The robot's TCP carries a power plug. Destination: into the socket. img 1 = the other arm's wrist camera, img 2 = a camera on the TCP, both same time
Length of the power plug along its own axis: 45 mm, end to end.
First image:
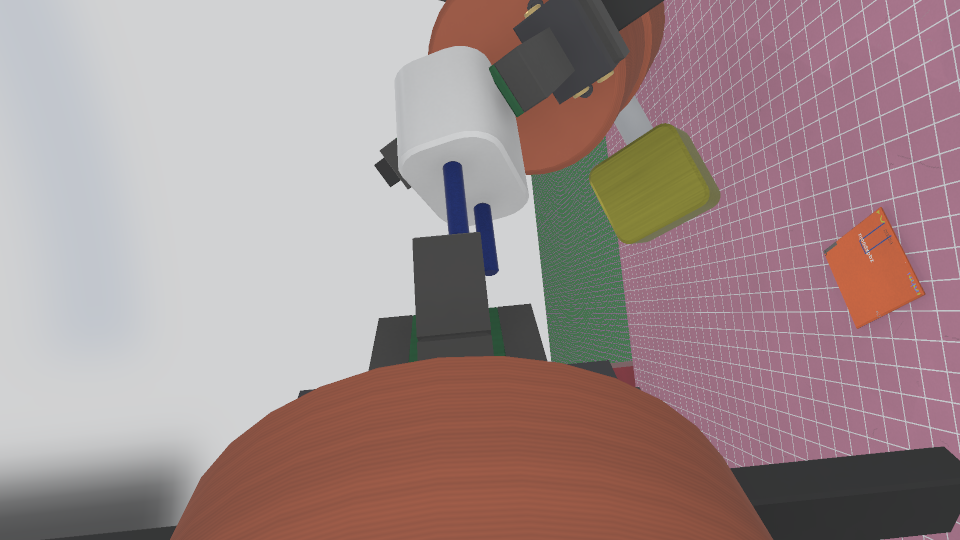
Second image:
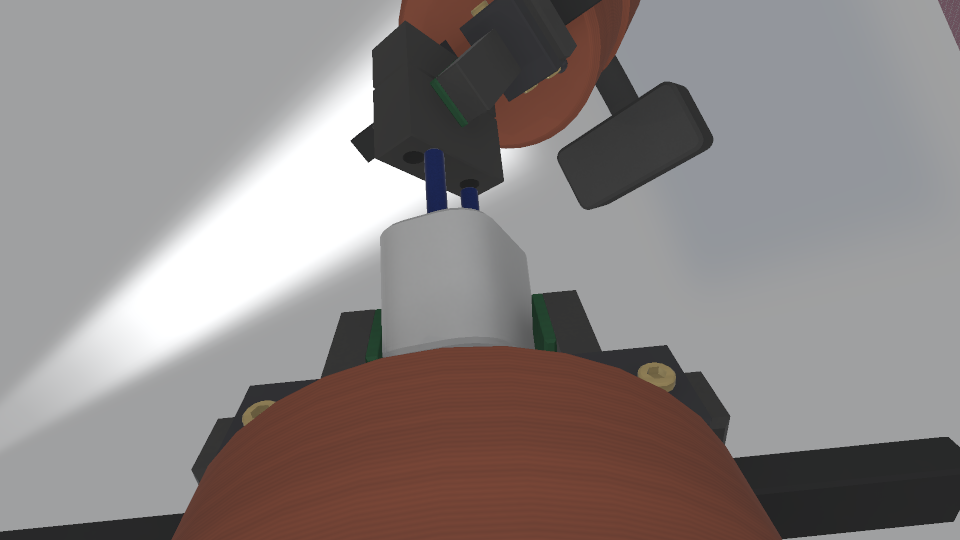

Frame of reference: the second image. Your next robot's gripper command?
Turn the power plug 19° anticlockwise, as seen from its tail end. Shift the power plug 2.2 mm to the left and 5.6 mm further from the camera. Then guide it straight in.

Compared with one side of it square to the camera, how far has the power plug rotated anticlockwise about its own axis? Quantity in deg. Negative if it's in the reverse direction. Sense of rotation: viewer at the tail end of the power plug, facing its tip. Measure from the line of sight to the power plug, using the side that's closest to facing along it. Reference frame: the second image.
+23

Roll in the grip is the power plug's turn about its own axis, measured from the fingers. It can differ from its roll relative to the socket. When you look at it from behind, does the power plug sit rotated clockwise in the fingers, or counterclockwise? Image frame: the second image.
counterclockwise

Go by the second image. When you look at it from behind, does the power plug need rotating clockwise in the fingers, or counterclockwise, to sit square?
clockwise
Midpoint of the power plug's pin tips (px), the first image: x=475, y=257
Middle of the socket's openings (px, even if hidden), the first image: x=452, y=270
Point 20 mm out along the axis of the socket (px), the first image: x=445, y=192
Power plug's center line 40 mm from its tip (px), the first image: x=460, y=118
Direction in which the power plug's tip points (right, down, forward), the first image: [0.10, 0.90, -0.43]
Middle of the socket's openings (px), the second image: x=443, y=171
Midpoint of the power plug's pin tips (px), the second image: x=452, y=172
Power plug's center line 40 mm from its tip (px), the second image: x=465, y=339
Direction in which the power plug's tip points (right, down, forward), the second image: [-0.08, -0.93, 0.36]
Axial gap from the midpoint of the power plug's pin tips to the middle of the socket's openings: 3.9 mm
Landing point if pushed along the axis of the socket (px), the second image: x=451, y=158
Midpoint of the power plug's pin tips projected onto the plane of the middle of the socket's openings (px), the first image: x=477, y=273
